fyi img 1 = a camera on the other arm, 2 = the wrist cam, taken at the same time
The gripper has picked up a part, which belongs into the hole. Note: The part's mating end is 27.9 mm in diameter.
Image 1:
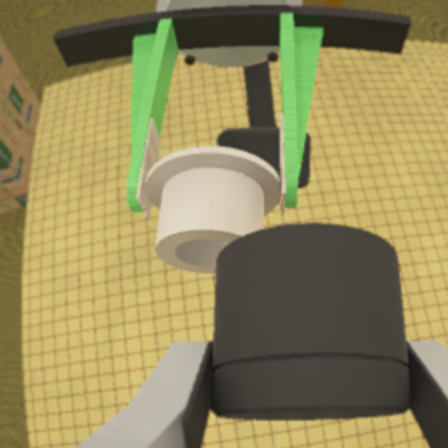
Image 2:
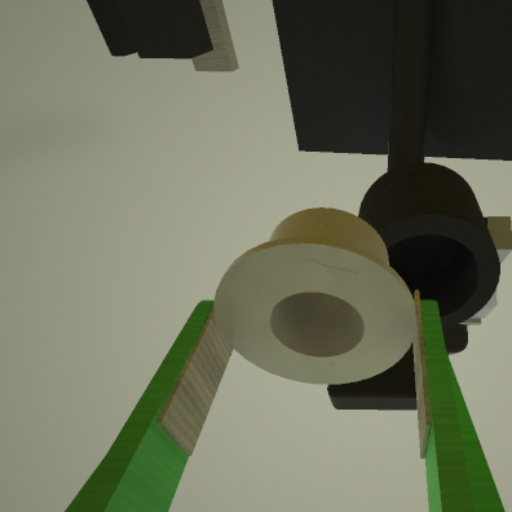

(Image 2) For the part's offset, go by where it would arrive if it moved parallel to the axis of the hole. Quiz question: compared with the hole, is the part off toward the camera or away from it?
Toward it
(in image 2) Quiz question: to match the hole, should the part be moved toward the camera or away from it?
Away from it
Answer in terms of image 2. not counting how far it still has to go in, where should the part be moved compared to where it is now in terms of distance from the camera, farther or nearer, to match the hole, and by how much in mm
farther, 12.3 mm
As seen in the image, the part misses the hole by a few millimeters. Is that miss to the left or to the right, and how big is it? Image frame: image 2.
To the left, 24.3 mm
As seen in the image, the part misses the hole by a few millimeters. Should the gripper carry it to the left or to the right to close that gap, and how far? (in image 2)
To the right, 24.3 mm
